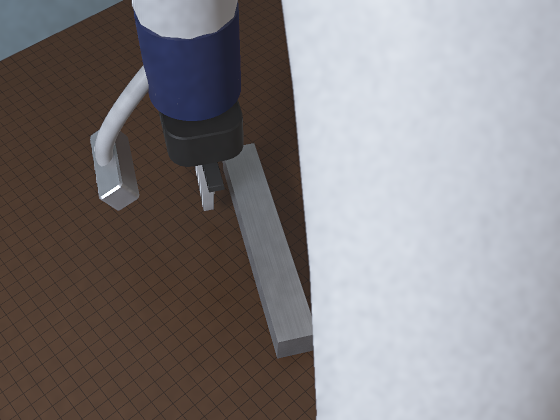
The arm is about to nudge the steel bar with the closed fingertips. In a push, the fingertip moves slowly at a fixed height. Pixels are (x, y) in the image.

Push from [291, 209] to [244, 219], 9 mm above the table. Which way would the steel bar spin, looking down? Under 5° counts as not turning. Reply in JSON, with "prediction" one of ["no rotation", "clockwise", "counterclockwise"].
{"prediction": "counterclockwise"}
